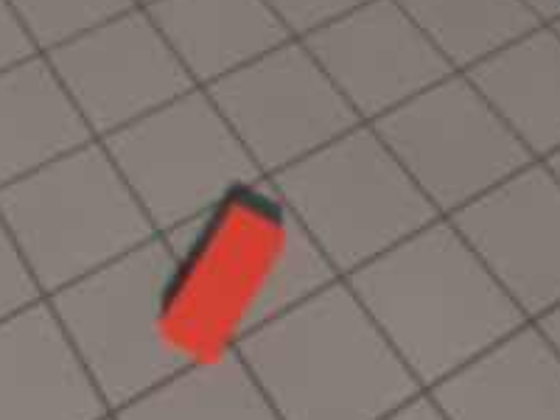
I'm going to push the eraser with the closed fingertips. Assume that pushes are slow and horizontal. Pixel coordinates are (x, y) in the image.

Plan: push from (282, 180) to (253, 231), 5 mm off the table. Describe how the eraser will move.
It slides along with almost no turn.
